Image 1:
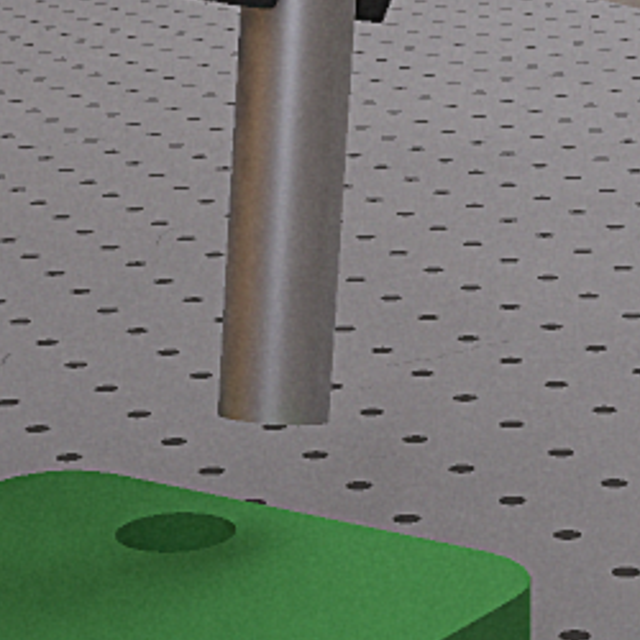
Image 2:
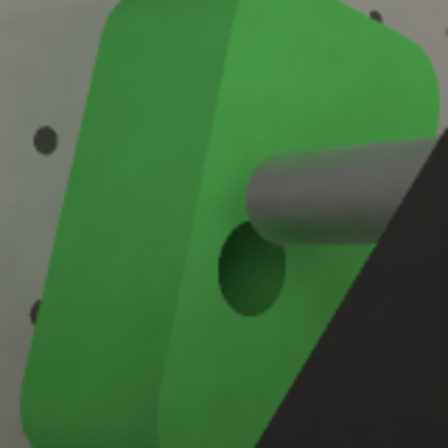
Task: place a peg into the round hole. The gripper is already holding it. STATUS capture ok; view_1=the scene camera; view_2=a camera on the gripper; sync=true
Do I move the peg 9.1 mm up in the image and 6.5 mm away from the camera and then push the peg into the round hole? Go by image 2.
Not yet. That move goes the wrong way. Swing the peg's back end 11.4 degrees away from the camera, pivoting on its tip. Shift the peg 9.1 mm down in the image and 6.5 mm away from the camera. Then guide it straight in.
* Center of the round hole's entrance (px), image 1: (175, 532)
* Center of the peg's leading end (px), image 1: (273, 417)
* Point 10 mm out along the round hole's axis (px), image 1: (170, 443)
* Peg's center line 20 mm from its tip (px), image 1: (284, 229)
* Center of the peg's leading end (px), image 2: (285, 199)
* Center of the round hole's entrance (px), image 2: (253, 268)
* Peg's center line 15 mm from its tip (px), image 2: (357, 194)
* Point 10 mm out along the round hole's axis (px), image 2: (307, 269)
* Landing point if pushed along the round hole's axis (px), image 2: (219, 200)
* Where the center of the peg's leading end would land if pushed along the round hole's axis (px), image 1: (277, 522)
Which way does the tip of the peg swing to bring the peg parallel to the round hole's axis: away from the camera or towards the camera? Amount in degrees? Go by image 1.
9.6 degrees away
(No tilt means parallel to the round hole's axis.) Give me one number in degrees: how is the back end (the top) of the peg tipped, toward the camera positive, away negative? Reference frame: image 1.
-9.6°
